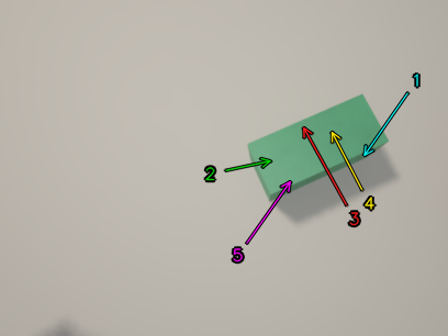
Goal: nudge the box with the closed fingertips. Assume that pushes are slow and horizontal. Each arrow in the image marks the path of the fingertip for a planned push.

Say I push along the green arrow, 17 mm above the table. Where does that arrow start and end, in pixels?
From [225, 170] to [270, 161]

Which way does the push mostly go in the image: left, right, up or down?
right

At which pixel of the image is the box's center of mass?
[312, 151]

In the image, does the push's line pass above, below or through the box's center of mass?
Through it

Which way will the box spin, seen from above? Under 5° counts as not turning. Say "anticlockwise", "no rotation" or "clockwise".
no rotation
